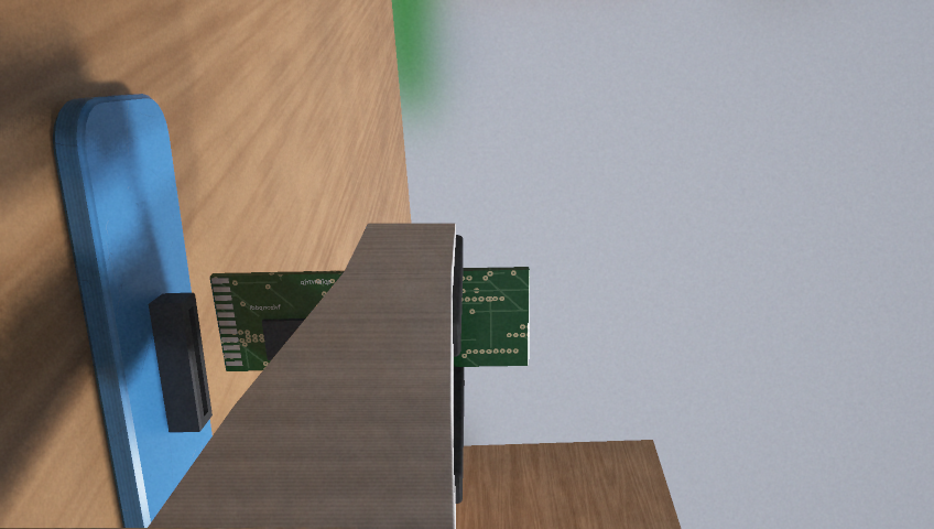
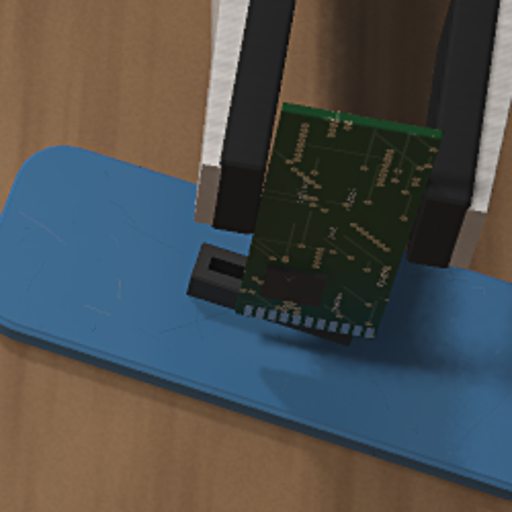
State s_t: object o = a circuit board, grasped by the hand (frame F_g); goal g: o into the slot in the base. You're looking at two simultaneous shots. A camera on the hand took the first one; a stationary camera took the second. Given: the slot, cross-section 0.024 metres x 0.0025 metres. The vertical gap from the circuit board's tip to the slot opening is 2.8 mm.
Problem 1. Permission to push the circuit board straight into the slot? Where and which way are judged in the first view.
No. Turn the circuit board 8° clockwise, as seen from its back end. Shift the circuit board 8.0 mm toward the bottom of the picture and 4.1 mm nearer to the camera. Then slide it straight in.
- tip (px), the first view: [218, 323]
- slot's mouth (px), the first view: [198, 362]
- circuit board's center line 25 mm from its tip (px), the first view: [333, 321]
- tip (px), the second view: [305, 322]
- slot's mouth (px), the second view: [278, 284]
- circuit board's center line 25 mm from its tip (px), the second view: [324, 254]
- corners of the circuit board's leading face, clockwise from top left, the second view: [236, 305], [375, 331], [374, 339], [234, 314]
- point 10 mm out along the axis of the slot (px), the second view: [286, 257]
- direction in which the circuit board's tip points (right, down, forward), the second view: [0.01, 0.43, 0.90]
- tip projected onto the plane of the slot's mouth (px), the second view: [302, 329]
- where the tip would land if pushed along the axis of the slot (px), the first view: [206, 324]
